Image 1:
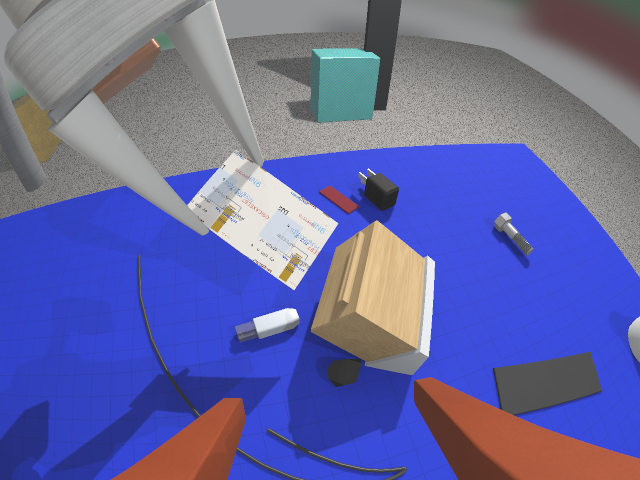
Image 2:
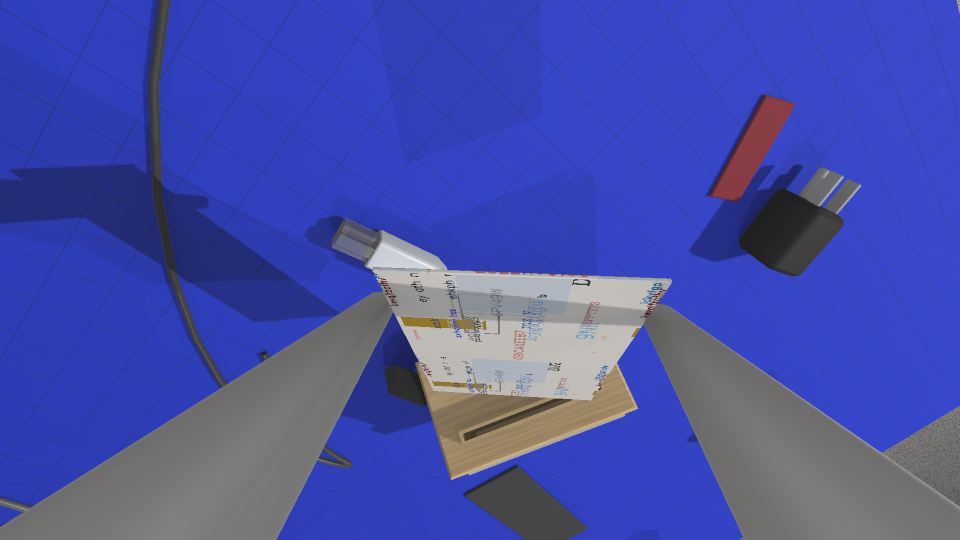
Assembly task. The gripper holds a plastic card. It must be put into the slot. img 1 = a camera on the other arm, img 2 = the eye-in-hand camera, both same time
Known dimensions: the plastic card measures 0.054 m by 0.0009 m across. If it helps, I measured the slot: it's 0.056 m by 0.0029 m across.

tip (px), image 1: (317, 255)
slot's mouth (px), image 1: (349, 264)
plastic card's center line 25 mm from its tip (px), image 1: (285, 233)
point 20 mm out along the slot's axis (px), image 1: (326, 247)
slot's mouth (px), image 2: (531, 411)
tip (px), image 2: (511, 394)
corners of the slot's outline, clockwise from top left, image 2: (462, 433), (598, 381), (601, 389), (464, 441)
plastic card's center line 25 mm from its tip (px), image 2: (512, 373)
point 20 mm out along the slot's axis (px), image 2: (529, 409)
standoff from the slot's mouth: 20.9 mm
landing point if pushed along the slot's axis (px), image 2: (515, 397)
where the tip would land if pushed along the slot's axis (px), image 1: (341, 272)

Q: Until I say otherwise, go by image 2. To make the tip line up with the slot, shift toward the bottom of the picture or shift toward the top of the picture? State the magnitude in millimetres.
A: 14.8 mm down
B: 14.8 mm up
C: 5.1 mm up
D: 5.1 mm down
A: D

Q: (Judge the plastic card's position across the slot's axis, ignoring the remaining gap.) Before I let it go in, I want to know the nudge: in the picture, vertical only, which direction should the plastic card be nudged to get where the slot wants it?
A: Down

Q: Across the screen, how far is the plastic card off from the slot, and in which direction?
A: 6.1 mm to the left

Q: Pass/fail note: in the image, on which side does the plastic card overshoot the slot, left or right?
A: Left

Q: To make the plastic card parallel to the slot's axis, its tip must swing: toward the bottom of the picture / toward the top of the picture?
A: up

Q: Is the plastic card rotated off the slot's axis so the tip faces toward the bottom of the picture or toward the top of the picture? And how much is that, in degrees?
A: 11° down

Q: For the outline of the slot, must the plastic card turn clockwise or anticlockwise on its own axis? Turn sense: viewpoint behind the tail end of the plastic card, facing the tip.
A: anticlockwise

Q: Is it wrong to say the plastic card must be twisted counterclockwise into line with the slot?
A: No
